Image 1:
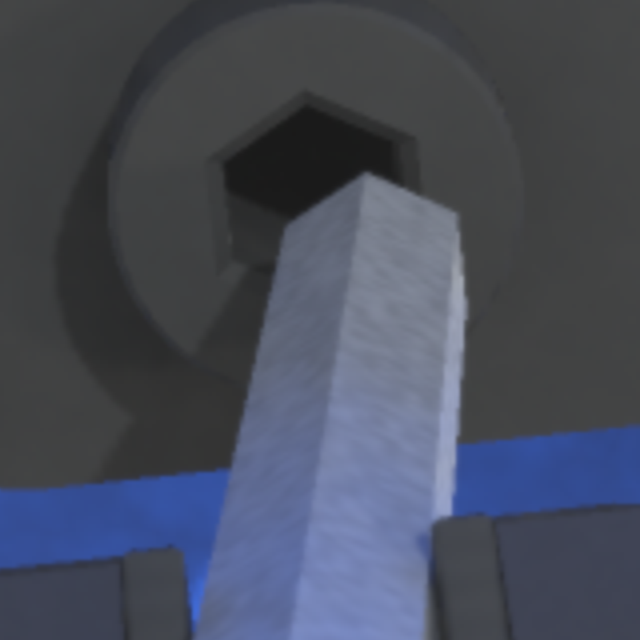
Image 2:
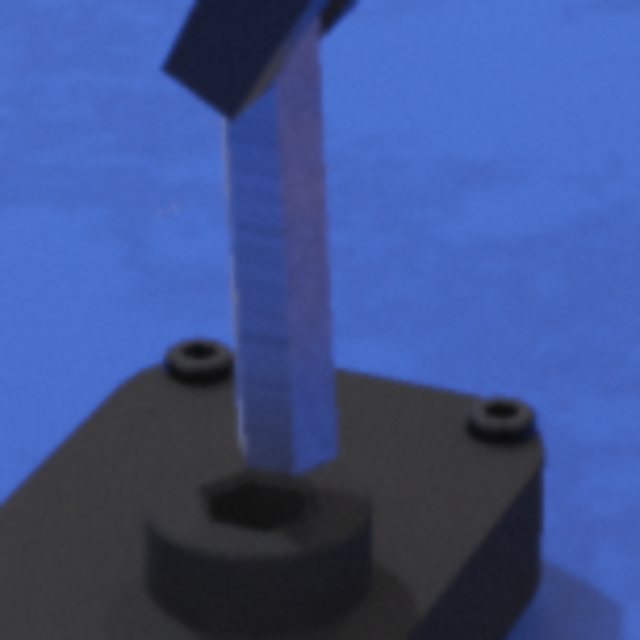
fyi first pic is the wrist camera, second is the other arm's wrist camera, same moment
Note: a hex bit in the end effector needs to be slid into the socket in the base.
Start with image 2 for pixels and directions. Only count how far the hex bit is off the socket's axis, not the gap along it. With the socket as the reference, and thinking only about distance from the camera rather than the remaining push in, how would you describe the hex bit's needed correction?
Closer to the camera
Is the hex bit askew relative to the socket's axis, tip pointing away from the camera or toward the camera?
Away
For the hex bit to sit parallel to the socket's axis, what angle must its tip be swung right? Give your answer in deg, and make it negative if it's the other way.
-2
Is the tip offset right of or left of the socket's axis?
Right
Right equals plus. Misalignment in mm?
2 mm
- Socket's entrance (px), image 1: [316, 207]
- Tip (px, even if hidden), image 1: [376, 263]
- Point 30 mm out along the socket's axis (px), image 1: [350, 438]
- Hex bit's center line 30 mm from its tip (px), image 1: [339, 518]
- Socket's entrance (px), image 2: [258, 500]
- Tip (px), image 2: [288, 450]
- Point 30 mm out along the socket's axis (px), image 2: [256, 174]
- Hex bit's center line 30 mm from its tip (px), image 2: [272, 138]
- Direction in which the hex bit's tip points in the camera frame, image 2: [-0.07, 0.82, 0.57]
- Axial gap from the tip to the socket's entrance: 4 mm
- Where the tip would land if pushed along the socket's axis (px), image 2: [288, 491]
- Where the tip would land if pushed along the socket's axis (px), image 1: [371, 237]
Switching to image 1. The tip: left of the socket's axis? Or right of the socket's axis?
Right
